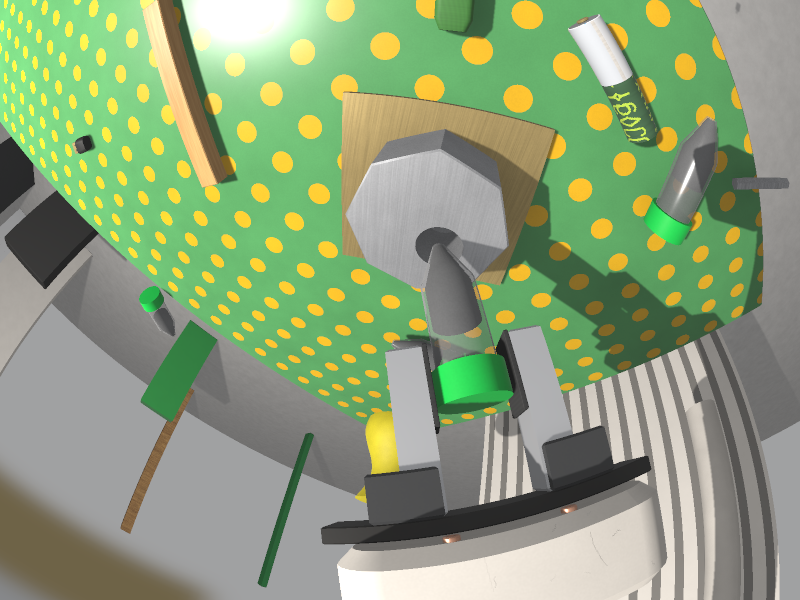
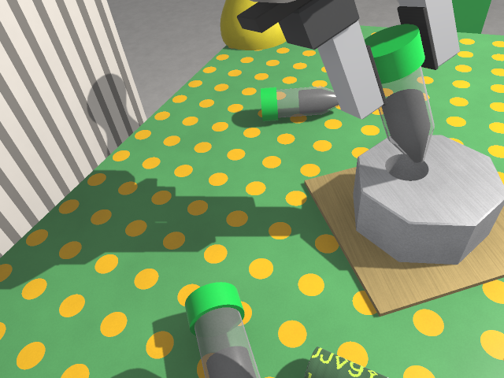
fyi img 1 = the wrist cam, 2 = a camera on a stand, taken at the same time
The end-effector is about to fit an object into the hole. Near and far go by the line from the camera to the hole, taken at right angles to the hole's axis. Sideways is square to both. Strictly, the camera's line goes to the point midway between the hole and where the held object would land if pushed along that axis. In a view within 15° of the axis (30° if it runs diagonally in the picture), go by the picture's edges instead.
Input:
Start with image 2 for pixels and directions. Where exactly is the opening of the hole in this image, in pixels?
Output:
(406, 166)

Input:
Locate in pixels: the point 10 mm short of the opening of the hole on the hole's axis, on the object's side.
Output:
(409, 154)

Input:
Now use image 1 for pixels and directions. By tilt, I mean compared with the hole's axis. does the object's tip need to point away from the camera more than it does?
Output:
yes

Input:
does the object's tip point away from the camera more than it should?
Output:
no

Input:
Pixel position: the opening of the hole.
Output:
(439, 247)

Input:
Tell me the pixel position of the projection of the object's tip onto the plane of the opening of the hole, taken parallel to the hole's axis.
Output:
(440, 235)

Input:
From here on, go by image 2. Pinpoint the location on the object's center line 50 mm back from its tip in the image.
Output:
(397, 86)

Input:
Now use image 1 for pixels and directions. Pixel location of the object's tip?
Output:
(438, 247)

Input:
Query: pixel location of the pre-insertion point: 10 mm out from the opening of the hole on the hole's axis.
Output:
(437, 259)

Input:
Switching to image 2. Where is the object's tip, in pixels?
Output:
(418, 160)

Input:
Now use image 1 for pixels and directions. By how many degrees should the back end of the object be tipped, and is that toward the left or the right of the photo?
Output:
18°, toward the left.

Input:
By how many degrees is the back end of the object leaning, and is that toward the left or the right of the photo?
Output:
18°, toward the right.

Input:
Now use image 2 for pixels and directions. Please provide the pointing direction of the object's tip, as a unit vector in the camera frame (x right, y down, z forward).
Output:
[0.44, 0.71, 0.55]

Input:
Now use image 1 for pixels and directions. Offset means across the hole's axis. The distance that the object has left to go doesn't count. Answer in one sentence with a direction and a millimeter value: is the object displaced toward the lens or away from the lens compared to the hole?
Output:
It is displaced 7.7 mm toward the lens.

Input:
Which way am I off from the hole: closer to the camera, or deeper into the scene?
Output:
Closer to the camera.

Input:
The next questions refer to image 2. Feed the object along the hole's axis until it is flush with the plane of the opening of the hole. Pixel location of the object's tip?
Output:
(414, 174)

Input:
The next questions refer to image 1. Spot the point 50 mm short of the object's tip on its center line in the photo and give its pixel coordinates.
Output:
(461, 343)
